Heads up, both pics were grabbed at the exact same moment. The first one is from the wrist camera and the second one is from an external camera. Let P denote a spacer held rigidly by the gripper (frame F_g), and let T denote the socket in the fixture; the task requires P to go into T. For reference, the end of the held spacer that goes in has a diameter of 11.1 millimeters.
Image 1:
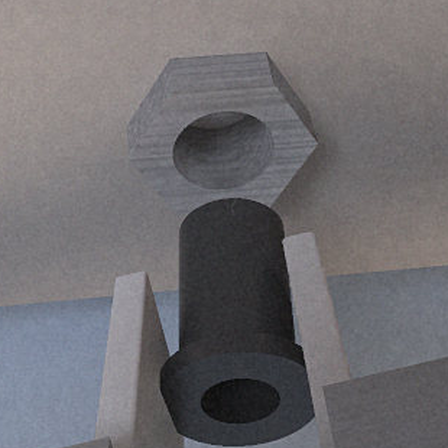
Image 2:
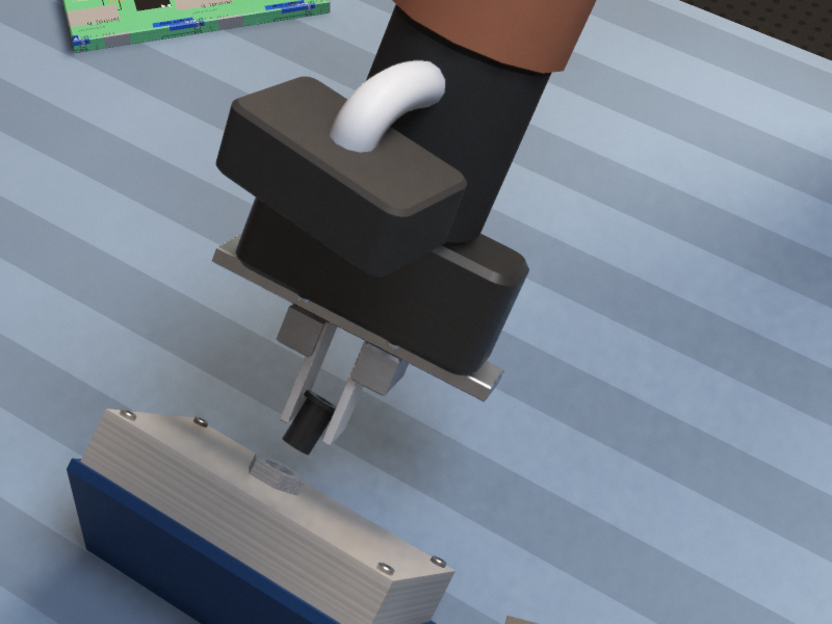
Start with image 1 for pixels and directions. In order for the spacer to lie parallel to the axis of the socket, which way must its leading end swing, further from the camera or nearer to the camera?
further
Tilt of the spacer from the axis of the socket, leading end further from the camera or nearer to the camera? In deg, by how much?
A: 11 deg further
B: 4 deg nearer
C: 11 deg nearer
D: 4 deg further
B
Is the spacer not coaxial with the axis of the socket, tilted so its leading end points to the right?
yes
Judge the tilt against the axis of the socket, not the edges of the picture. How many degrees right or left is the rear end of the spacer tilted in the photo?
5° left.
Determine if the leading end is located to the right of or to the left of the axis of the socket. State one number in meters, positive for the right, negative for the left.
-0.0006
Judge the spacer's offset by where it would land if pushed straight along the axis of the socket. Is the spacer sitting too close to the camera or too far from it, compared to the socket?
Too far
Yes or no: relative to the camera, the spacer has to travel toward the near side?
Yes
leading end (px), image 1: [231, 233]
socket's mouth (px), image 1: [224, 151]
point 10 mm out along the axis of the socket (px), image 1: [234, 217]
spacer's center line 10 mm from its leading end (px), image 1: [235, 315]
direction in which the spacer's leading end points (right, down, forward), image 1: [-0.04, -0.58, 0.82]
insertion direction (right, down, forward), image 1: [-0.12, -0.51, 0.85]
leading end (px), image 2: [295, 446]
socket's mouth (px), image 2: [279, 467]
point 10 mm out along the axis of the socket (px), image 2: [292, 441]
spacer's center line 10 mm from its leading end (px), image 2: [310, 422]
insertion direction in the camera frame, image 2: [-0.45, 0.89, 0.04]
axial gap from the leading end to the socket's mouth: 0.0084 m
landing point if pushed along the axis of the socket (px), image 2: [284, 468]
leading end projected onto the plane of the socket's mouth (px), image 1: [222, 178]
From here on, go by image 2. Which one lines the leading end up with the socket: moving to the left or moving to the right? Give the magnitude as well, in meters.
0.0016 m left
